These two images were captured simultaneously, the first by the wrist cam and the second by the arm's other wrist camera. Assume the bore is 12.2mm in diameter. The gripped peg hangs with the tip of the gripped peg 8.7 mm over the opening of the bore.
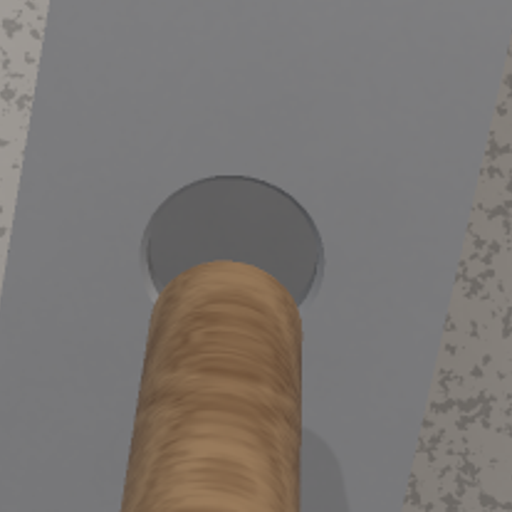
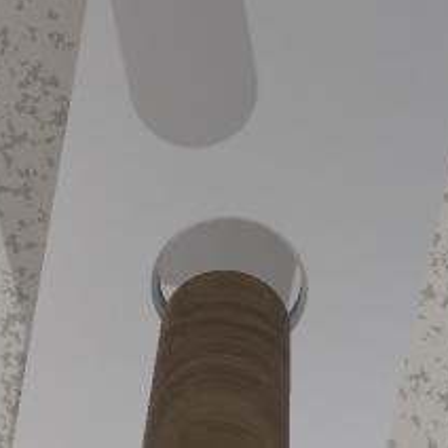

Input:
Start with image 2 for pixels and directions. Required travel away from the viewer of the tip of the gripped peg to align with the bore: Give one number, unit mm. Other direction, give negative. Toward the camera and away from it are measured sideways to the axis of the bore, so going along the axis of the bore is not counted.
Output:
0.9
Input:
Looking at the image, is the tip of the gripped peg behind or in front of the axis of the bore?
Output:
In front
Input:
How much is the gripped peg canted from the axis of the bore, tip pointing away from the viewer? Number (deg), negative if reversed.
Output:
0
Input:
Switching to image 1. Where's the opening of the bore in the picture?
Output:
(231, 260)
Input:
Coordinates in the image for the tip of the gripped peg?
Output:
(225, 330)
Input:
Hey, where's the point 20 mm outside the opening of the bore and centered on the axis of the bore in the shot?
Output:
(218, 406)
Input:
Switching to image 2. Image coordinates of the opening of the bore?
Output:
(229, 287)
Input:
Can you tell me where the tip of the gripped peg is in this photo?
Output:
(225, 329)
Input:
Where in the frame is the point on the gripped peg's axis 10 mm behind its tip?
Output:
(220, 396)
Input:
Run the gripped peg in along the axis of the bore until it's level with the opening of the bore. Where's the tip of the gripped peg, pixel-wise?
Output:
(229, 278)
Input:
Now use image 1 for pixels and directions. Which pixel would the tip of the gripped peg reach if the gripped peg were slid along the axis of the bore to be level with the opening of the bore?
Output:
(231, 271)
